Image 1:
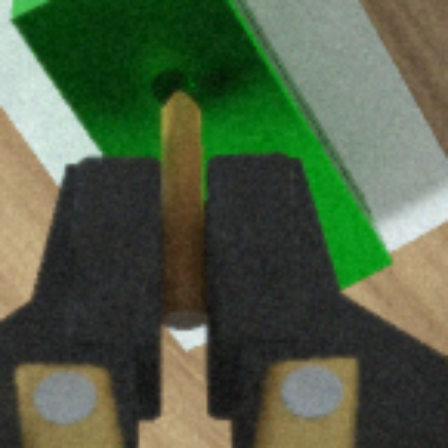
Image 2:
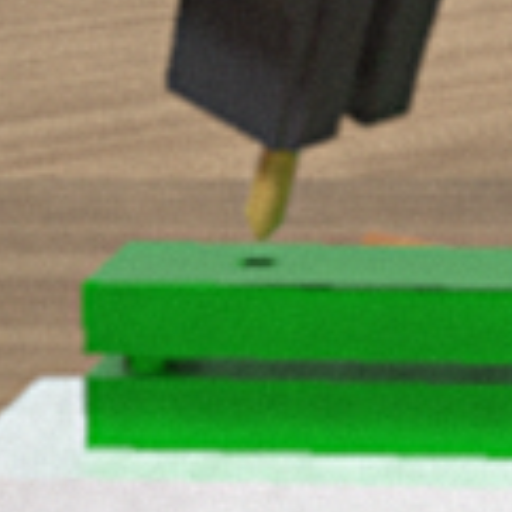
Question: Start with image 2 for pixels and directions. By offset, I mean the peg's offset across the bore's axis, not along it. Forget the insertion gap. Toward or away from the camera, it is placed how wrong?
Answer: Too far away from the camera

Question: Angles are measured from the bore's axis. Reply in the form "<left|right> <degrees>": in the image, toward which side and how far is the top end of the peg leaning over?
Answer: right 13.4

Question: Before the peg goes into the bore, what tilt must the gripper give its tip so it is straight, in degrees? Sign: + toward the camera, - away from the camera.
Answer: +16.4°

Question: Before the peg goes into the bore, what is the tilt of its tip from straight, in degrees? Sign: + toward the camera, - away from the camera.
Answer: -16.4°

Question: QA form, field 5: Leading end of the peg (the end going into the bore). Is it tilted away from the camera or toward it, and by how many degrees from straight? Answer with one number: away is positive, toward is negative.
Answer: 16.4°
